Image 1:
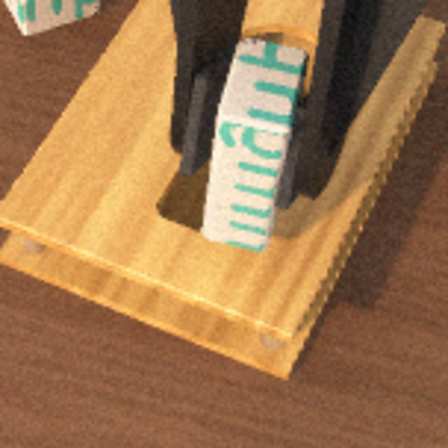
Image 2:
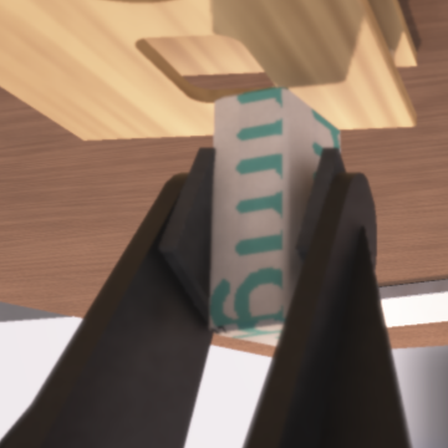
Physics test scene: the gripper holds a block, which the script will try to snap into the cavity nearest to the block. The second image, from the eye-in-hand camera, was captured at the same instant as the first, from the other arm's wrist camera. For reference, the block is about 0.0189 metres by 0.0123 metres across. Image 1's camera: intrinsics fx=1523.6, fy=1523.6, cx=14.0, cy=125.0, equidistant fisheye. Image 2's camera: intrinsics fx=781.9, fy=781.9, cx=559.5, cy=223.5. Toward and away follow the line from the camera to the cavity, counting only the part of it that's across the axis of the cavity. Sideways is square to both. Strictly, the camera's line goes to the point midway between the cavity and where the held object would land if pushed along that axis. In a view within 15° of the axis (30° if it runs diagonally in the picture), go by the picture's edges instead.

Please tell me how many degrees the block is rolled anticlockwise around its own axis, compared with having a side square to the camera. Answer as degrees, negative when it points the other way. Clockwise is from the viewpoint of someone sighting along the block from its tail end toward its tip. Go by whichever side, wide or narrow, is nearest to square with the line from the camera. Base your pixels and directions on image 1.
-4.9
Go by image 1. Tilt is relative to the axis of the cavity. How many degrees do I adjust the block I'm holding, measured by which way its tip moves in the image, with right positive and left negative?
2.9°
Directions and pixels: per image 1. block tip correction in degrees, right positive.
2.9
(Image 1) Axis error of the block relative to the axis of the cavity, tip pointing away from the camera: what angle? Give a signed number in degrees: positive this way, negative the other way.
1.2
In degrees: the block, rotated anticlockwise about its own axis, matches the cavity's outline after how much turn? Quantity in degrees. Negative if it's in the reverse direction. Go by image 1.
-11.1
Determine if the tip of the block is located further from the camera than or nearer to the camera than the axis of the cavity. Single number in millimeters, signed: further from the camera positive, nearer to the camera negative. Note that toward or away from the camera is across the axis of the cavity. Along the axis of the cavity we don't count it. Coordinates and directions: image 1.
-8.3
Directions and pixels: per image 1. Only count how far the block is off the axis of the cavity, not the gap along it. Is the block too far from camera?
No
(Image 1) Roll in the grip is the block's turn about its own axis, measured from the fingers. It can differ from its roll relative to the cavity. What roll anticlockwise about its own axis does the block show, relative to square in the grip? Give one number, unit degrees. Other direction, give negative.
11.1
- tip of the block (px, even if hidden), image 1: (244, 206)
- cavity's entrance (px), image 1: (212, 185)
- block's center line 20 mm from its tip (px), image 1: (255, 139)
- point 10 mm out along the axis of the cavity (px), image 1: (213, 152)
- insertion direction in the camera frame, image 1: [0.07, 0.64, 0.76]
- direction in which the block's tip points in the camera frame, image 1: [0.02, 0.62, 0.78]
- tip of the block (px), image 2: (280, 113)
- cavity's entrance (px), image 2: (213, 72)
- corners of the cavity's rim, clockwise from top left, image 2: (125, 38), (234, 33), (287, 100), (195, 104)
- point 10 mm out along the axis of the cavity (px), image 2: (208, 132)
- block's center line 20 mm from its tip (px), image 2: (281, 234)
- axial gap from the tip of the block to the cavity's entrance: 4.9 mm
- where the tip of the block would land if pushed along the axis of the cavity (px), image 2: (282, 85)
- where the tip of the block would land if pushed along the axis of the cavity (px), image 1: (242, 222)
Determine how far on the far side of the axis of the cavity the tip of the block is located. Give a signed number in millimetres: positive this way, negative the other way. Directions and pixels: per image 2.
1.7
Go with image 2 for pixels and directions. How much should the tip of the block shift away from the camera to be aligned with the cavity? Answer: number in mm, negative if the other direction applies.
-1.7
